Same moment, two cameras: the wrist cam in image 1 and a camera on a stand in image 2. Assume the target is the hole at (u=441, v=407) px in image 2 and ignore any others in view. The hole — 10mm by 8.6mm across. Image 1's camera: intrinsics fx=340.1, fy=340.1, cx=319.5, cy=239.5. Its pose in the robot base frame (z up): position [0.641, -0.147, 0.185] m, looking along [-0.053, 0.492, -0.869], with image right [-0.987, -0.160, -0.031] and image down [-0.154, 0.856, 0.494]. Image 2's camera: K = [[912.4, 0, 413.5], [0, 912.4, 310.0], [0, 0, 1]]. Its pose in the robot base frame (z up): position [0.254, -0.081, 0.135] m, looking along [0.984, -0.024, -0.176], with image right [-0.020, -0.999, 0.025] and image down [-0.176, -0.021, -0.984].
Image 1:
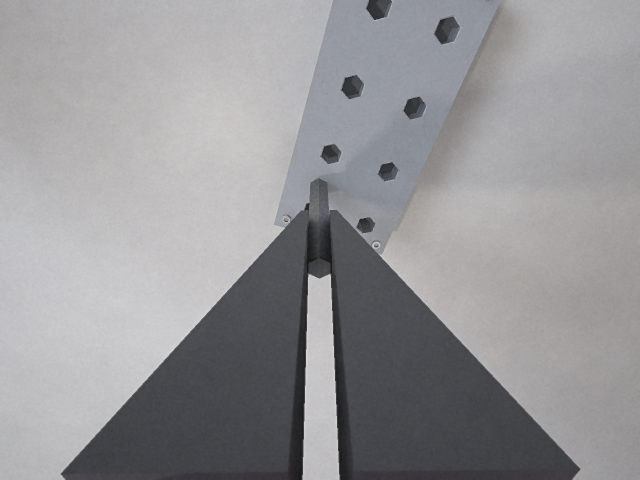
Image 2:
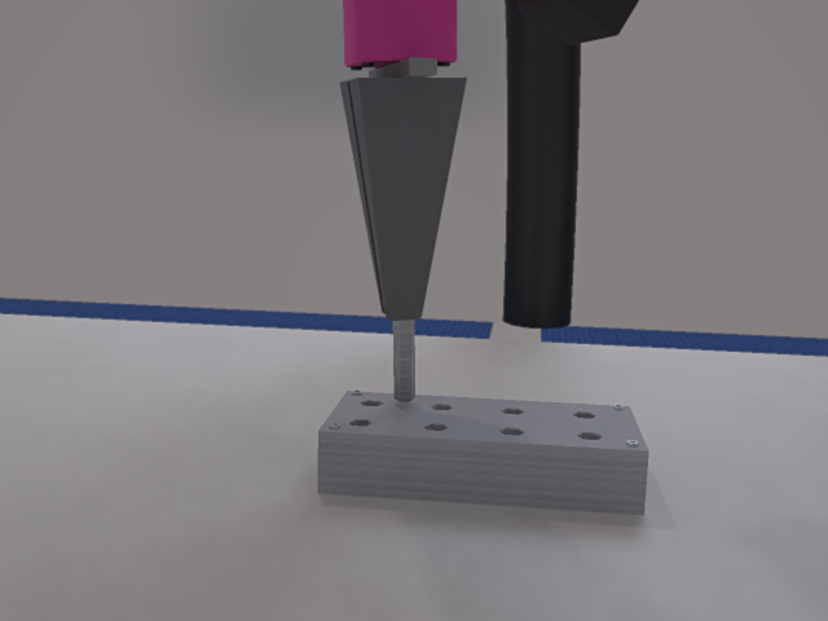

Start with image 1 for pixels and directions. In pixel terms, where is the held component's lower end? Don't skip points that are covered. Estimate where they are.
[318, 186]
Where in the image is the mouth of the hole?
[331, 154]
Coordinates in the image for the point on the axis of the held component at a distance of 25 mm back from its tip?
[319, 209]
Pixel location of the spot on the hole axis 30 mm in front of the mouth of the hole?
[331, 175]
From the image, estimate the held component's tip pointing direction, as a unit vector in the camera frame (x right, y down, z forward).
[-0.01, -0.53, 0.85]
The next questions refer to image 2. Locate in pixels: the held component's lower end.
[404, 399]
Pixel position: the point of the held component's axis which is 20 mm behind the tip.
[404, 354]
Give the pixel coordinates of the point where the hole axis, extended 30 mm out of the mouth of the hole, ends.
[443, 338]
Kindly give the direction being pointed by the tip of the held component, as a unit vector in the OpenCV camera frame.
[0.01, 0.98, 0.22]
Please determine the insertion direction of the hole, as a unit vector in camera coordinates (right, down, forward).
[-0.03, 0.98, 0.18]
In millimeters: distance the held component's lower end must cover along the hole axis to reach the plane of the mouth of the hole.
2 mm
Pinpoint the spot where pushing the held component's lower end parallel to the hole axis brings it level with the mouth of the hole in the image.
[404, 404]
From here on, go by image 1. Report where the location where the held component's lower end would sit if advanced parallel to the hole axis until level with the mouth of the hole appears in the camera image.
[318, 185]
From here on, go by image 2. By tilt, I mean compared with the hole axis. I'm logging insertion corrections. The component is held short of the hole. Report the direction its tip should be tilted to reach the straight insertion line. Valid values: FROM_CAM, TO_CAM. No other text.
TO_CAM
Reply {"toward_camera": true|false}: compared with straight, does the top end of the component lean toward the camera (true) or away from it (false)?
{"toward_camera": true}
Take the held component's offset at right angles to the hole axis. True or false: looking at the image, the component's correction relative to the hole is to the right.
True
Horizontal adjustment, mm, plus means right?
16 mm
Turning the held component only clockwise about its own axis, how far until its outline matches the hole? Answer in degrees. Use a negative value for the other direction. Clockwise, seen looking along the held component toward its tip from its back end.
17
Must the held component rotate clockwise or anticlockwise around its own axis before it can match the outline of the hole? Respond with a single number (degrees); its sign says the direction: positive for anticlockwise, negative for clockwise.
-17
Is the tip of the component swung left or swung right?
It's swung right.
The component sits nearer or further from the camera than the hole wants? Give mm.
Further, 3 mm.
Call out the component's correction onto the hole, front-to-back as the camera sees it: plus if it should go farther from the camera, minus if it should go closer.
-3 mm
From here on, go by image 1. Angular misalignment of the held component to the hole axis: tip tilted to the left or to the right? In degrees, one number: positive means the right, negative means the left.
-2
